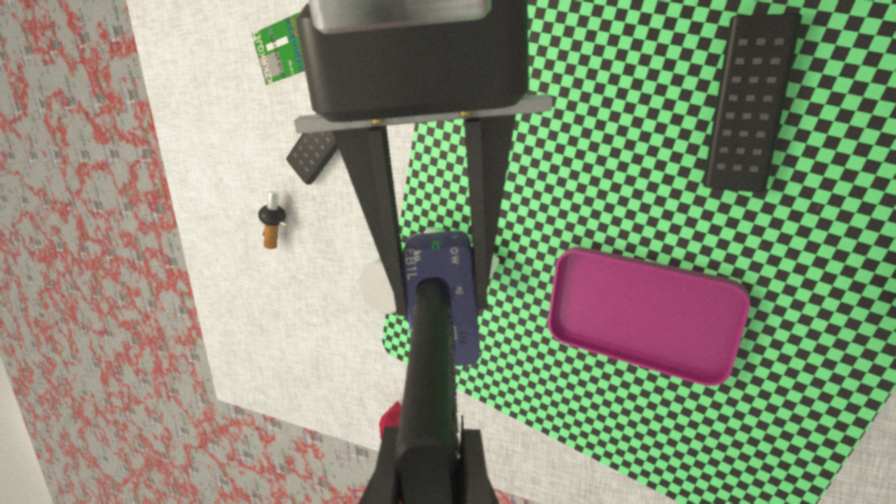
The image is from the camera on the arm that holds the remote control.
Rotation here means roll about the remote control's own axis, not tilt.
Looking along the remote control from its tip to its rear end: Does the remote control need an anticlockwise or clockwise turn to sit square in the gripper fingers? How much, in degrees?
Anticlockwise, 7°
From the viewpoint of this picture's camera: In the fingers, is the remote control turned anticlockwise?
Yes
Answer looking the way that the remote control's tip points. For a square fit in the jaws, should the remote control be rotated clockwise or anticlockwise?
Clockwise
